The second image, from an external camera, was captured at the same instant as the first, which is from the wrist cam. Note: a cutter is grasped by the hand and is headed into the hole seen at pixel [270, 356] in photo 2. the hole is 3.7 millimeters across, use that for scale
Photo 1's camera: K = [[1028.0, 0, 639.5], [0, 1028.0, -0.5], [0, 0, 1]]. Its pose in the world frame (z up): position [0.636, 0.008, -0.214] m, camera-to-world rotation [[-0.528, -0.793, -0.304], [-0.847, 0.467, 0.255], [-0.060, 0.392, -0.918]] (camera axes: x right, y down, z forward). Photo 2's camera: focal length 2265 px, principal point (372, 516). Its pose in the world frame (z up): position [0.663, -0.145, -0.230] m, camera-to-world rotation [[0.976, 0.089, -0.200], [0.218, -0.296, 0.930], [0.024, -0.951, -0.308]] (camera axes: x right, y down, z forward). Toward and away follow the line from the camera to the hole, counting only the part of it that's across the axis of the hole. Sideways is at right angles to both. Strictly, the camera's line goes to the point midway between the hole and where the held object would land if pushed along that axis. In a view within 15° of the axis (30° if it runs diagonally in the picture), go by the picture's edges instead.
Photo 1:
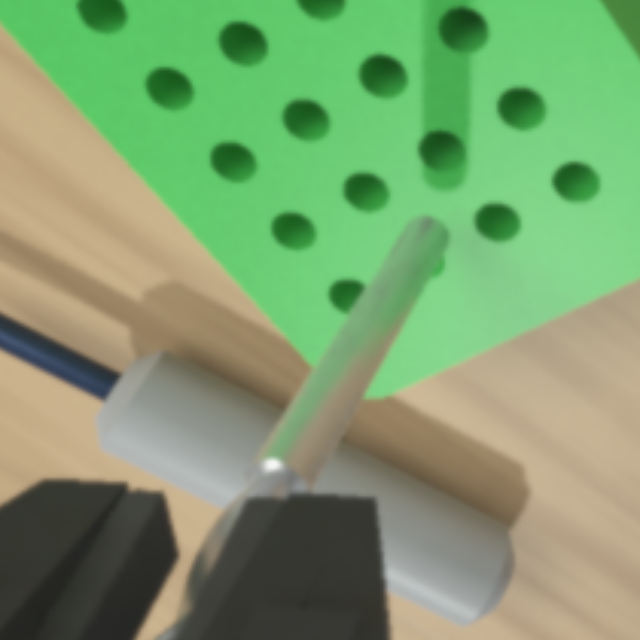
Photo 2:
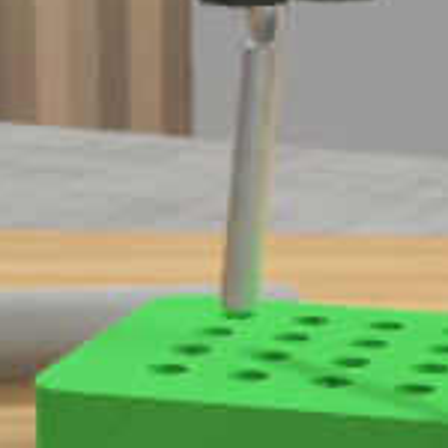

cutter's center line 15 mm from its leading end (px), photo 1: (344, 372)

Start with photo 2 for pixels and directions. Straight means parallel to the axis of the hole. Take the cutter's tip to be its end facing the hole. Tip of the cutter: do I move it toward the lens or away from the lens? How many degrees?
Away from the lens, 3°

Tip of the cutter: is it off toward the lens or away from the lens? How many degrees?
Toward the lens, 3°
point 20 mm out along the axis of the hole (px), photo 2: (272, 132)
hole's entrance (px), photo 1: (442, 151)
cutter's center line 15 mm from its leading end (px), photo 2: (253, 144)
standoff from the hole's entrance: 3 mm
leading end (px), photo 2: (237, 310)

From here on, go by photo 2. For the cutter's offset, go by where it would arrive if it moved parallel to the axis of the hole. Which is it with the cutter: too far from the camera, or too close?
Too far from the camera, 4 mm.
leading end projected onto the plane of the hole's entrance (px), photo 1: (439, 207)
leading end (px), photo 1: (429, 232)
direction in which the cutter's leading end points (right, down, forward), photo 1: [0.15, -0.36, 0.92]
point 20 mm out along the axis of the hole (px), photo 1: (359, 334)
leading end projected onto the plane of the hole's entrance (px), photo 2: (237, 344)

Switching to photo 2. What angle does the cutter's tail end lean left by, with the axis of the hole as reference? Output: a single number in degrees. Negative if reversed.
-5

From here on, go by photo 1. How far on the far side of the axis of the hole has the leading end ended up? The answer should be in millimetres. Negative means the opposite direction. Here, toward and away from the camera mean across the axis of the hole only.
5

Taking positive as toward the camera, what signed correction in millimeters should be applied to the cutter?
+5 mm
